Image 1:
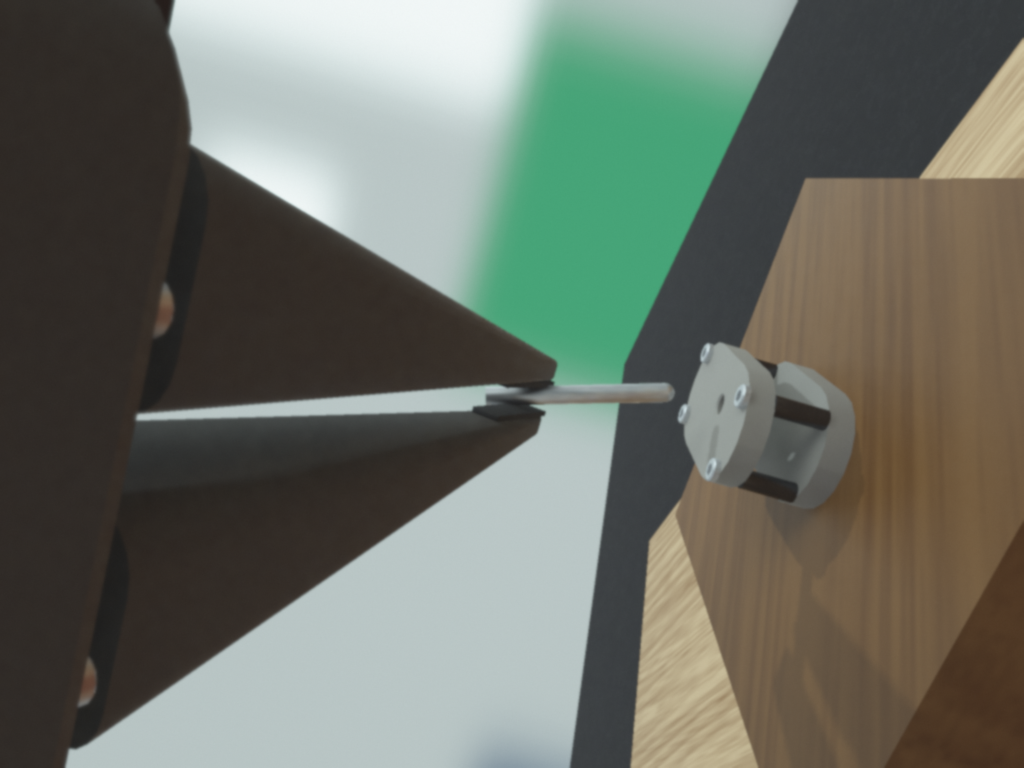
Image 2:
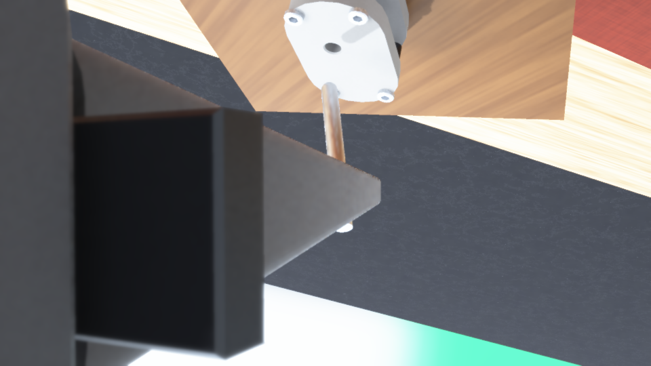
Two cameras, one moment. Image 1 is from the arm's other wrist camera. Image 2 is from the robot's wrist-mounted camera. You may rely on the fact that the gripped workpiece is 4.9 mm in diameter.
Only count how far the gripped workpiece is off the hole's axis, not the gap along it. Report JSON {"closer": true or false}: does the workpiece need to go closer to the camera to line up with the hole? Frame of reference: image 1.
{"closer": true}
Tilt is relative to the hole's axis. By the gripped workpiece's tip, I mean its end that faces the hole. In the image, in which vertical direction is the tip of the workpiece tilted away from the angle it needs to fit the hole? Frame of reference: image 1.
Up
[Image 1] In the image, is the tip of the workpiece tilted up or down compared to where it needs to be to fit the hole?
up
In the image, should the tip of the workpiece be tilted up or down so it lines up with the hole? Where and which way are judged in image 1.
down
